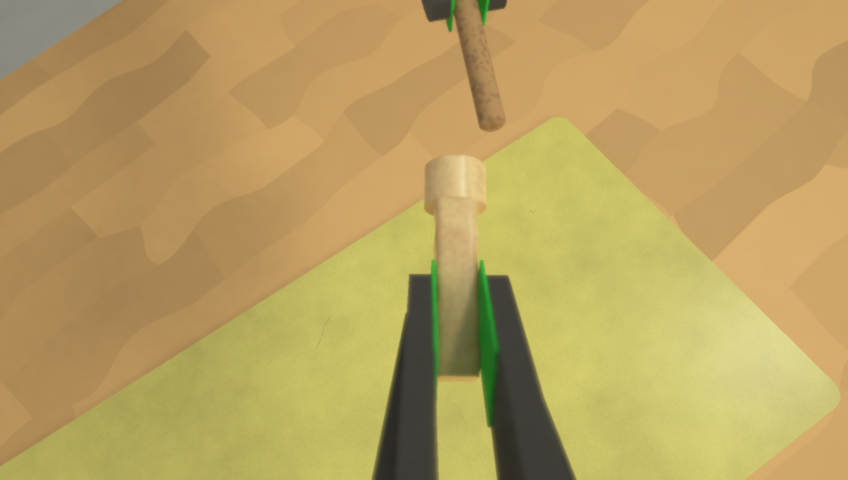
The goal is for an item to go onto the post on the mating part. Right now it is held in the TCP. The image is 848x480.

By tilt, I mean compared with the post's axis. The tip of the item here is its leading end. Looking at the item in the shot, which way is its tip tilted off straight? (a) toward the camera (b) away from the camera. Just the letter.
b
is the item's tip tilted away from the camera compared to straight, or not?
yes
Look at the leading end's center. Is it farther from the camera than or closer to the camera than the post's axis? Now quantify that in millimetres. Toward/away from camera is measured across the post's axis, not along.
farther, 4 mm
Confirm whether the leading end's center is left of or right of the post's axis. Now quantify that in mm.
left, 9 mm
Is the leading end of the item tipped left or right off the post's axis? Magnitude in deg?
right, 10.2°
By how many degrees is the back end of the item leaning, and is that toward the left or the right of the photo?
10.2°, toward the left.
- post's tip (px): [493, 126]
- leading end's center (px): [454, 167]
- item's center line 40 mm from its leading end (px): [456, 375]
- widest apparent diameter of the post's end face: 20 px
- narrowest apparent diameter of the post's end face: 9 px
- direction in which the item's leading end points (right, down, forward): [0.01, -0.95, 0.32]
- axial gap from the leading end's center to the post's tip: 4 mm
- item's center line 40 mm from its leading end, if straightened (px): [497, 371]
